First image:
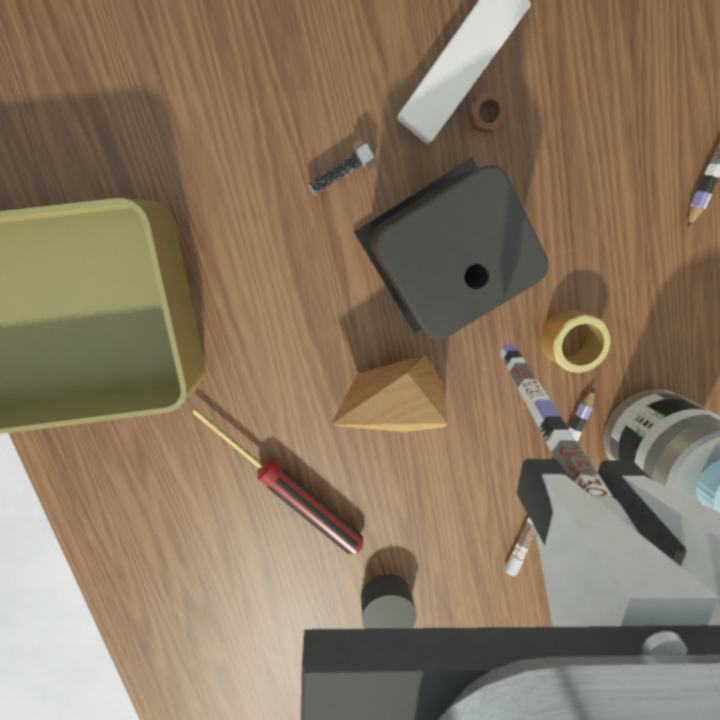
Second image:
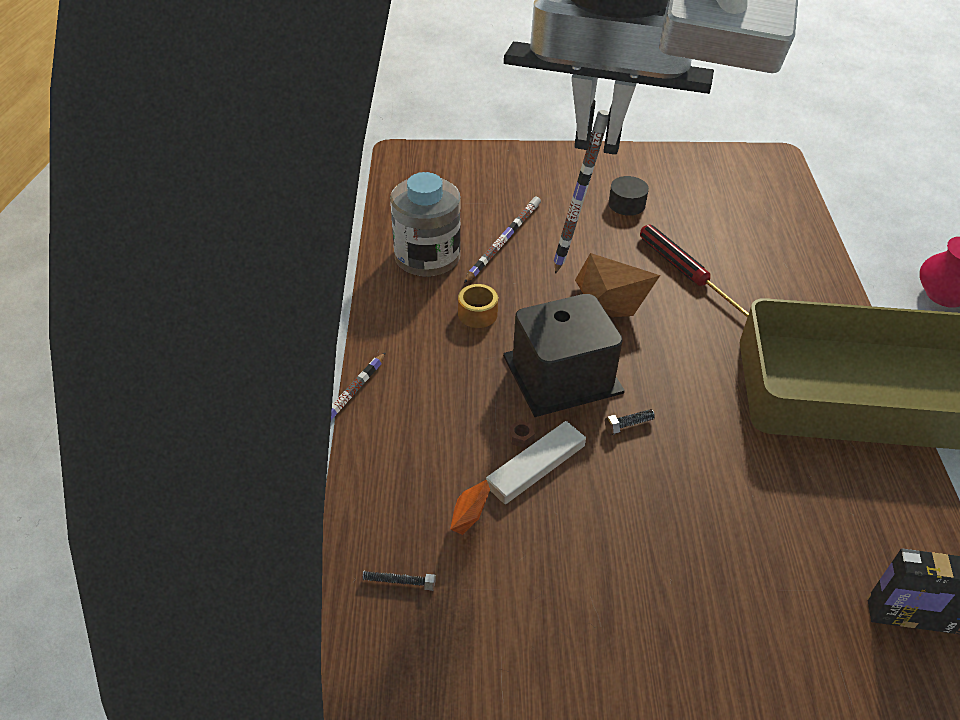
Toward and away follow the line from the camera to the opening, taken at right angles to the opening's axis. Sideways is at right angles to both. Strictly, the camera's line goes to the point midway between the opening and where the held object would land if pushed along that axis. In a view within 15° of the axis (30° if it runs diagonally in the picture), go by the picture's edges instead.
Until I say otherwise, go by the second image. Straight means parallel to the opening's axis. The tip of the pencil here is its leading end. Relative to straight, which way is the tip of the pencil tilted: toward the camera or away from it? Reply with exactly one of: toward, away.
toward
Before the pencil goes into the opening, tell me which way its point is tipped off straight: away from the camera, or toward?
Toward
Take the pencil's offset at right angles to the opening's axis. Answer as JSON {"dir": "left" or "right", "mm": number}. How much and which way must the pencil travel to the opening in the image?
{"dir": "right", "mm": 7.8}
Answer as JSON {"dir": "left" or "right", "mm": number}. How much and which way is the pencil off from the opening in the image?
{"dir": "left", "mm": 7.8}
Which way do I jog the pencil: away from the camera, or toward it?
toward
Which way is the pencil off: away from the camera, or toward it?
away
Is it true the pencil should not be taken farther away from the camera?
Yes
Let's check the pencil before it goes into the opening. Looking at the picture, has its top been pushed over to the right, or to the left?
Right
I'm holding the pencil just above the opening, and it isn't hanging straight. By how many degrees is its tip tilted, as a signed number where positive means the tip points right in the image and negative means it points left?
-8.7°
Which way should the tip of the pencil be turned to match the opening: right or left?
Right
